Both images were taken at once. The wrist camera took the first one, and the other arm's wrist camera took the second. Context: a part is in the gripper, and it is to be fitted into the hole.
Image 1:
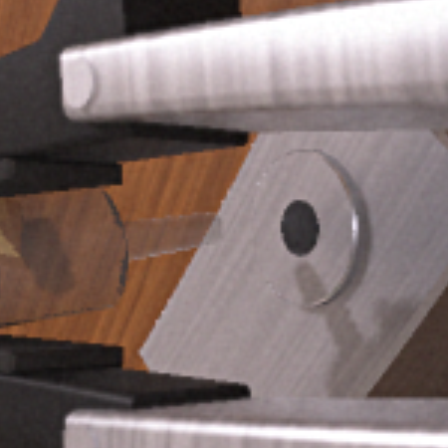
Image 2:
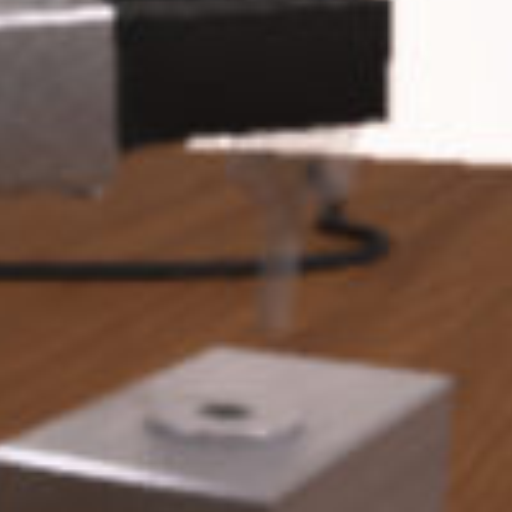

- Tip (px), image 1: x=214, y=227
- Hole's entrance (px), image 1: x=299, y=228
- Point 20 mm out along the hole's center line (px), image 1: x=195, y=232
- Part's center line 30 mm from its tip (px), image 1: x=23, y=257
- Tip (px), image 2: x=271, y=329
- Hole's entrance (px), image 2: x=225, y=411
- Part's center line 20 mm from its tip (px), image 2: x=289, y=180
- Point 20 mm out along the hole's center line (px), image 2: x=229, y=266
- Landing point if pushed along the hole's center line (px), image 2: x=268, y=410
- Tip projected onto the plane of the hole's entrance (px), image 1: x=270, y=225
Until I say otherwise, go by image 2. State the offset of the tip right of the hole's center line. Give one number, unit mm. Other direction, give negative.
6
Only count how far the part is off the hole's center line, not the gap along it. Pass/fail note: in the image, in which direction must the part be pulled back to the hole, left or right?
Left
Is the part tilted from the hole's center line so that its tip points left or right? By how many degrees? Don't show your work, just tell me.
Left, 5 degrees
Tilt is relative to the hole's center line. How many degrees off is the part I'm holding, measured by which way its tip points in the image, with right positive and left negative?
-5°
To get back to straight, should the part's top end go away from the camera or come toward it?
Toward
